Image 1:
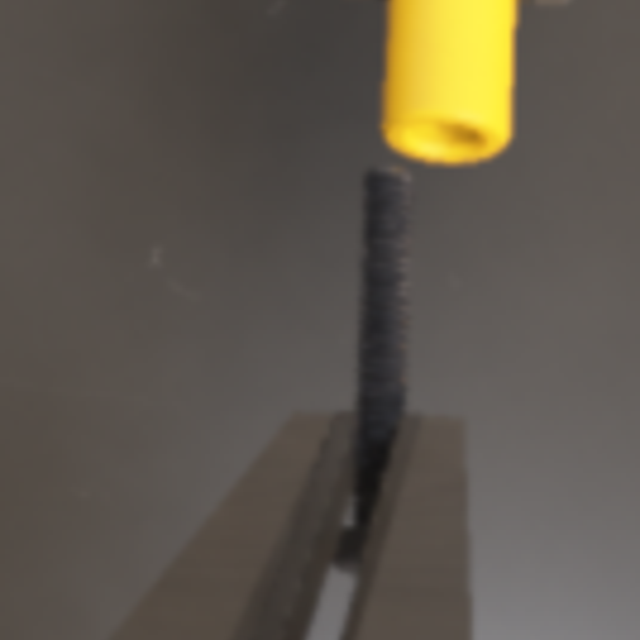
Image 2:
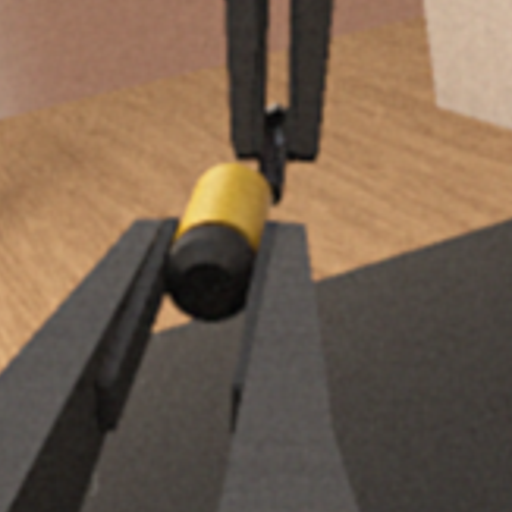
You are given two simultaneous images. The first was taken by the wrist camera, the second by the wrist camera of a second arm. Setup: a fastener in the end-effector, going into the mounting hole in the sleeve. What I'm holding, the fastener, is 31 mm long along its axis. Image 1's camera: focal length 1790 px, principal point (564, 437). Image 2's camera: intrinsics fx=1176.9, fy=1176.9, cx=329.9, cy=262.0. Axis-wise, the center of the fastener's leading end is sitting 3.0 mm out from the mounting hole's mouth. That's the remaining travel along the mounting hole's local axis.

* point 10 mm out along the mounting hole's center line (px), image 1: (439, 262)
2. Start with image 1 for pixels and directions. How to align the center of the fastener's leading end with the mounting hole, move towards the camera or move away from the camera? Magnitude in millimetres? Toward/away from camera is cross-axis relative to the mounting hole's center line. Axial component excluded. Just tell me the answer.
towards, 0.6 mm
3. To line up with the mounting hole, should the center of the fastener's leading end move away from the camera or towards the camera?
towards
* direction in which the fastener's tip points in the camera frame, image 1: [0.01, -0.97, 0.25]
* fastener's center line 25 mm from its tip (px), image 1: (377, 490)
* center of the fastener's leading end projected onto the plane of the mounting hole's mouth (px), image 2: (267, 202)
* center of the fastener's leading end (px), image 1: (389, 175)
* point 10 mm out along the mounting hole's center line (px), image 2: (240, 175)
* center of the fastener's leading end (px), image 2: (268, 194)
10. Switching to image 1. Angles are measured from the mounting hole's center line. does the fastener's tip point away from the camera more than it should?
yes
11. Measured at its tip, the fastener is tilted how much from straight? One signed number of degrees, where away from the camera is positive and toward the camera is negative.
+2°
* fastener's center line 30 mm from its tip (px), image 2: (277, 126)
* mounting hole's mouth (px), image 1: (445, 139)
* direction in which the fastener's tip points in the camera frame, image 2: [0.00, 0.40, -0.92]
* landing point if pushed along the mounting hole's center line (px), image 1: (391, 139)
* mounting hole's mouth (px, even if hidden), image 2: (233, 199)
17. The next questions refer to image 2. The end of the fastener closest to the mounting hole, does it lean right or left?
It leans right.
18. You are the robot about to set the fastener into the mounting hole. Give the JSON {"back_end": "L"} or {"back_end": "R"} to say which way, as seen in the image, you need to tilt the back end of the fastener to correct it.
{"back_end": "R"}
